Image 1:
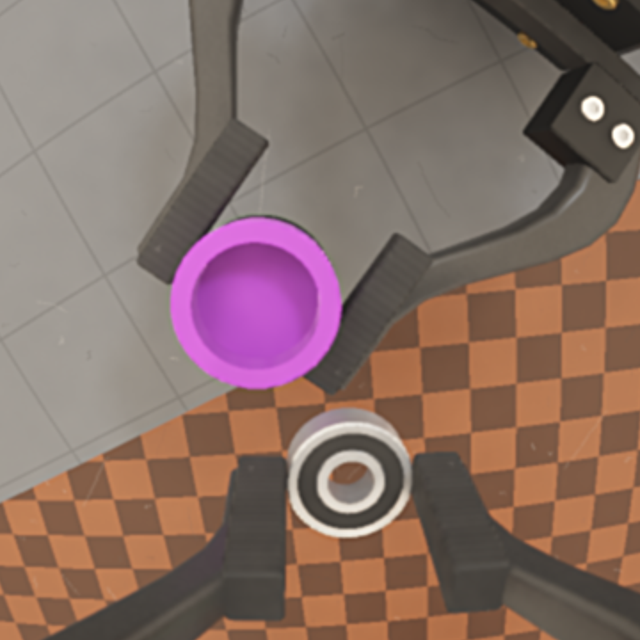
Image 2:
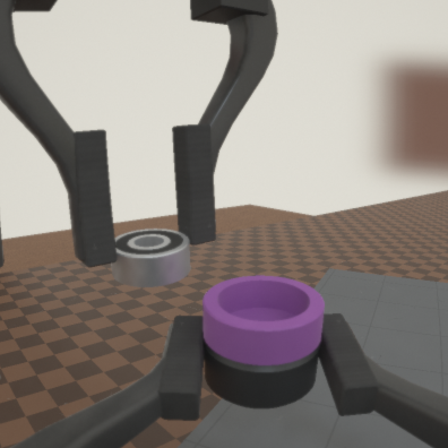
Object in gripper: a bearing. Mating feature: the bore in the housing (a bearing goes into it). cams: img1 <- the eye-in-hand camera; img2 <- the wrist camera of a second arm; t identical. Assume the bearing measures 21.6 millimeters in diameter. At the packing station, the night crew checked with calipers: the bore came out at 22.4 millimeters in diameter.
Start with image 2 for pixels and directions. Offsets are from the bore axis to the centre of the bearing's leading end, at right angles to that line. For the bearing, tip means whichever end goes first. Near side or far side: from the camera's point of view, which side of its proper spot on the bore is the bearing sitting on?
Far side
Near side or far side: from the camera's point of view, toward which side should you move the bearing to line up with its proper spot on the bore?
Near side
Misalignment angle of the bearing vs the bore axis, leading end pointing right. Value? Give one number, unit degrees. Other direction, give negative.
1
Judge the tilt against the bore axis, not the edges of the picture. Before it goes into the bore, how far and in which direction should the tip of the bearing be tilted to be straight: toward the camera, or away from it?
2° toward the camera
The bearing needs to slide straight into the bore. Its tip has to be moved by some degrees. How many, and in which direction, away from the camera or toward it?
2 degrees, toward the camera.
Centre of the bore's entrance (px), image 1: x=255, y=307
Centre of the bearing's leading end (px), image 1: x=345, y=464
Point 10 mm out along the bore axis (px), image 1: x=251, y=319
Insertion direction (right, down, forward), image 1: [0.01, -0.21, 0.98]
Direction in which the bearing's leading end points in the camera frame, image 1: [-0.02, -0.18, 0.98]
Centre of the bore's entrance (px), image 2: x=263, y=298
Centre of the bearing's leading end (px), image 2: x=151, y=269
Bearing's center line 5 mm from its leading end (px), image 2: x=149, y=252
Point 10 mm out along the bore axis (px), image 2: x=265, y=260
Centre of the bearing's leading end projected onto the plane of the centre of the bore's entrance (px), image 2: x=151, y=275
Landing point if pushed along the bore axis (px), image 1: x=345, y=460
